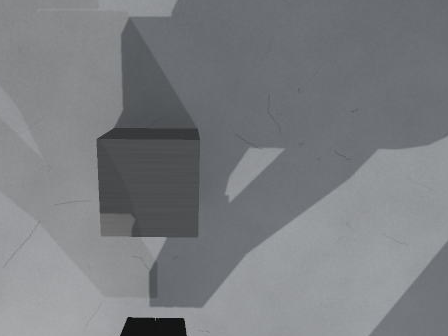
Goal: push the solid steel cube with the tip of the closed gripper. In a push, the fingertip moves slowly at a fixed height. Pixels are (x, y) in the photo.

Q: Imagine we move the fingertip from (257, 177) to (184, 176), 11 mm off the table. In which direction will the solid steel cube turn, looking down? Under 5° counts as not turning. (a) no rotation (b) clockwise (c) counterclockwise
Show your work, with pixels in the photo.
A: In the photo, it goes mostly left.
The center of mass is at (152, 178).
The push's line passes through the center of mass.
Pushing left, through the center of mass, slides it with almost no turn.
Answer: a
